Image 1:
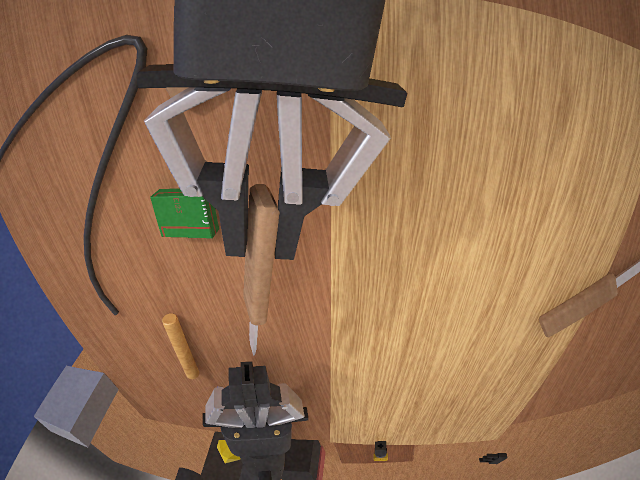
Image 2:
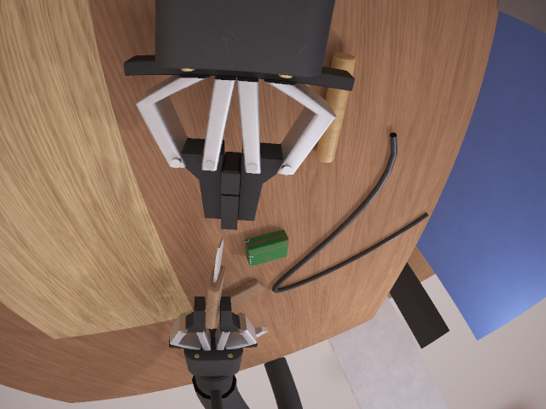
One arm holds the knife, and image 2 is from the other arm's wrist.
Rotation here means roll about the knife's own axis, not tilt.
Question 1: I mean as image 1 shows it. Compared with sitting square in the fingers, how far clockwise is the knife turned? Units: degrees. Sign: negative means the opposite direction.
-16
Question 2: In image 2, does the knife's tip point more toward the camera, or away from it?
toward
